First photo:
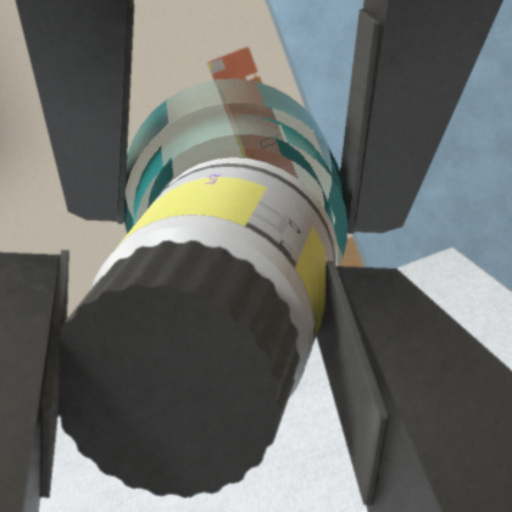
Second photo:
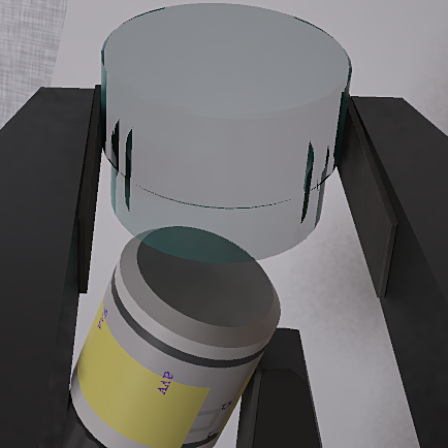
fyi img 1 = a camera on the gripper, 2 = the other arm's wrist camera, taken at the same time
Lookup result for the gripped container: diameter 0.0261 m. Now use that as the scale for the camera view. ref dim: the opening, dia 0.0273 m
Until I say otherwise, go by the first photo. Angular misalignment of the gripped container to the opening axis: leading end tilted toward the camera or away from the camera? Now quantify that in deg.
5° away
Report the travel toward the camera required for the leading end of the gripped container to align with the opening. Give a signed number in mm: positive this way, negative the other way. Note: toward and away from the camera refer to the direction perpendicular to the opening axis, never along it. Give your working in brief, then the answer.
The first photo: leading end at [243, 245], opening at [241, 236]
The second photo: leading end at [206, 273], opening at [216, 195]
Let g be the gap along the axis, d the offset away from the first photo's camera, and s the offset to the right in the first photo
s ≈ 0.1 mm
In the first photo it looks 1.2 mm out along the axis: 0.41 g + 0.91 d = 1.2
In the second photo it looks 11.8 mm out along the axis: 0.82 g - 0.56 d + 0.11 s = 11.8
Solving: g = 11.7 mm, d = -3.9 mm
Answer: -3.9
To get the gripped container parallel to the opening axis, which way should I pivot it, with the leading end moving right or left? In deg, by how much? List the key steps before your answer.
Leading end at [243, 245]
30 mm back along its center line: [188, 345]
If it were straight, that would be at [268, 355]
The difference has a component of 75.8 px left
At about 8.99 px/mm, that's 75.8 / 8.99 = 8.4 mm
Its back end leans asin(8.4 / 30) = 16° that way, so its leading end points right
Answer: 16° left
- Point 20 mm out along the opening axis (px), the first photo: [255, 298]
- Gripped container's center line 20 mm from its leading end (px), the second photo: [162, 367]
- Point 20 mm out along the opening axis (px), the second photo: [208, 299]
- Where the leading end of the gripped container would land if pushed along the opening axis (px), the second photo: [210, 210]
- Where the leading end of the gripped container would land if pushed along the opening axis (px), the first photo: [236, 212]
